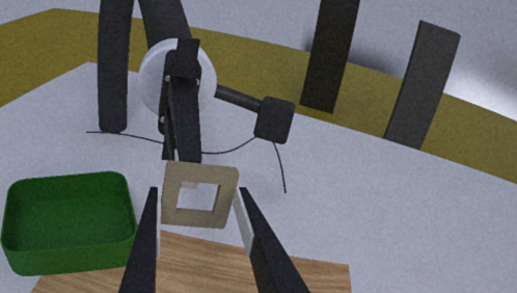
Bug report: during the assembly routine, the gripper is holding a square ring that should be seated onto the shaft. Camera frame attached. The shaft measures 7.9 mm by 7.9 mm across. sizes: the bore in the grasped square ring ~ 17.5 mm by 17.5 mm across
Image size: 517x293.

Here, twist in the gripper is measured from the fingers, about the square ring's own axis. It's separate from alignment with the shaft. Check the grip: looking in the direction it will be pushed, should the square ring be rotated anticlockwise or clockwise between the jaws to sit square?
It should be rotated anticlockwise between the jaws.
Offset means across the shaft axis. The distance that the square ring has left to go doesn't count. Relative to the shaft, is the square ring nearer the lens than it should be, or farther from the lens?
Farther
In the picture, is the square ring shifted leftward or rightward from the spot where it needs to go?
It's shifted rightward.
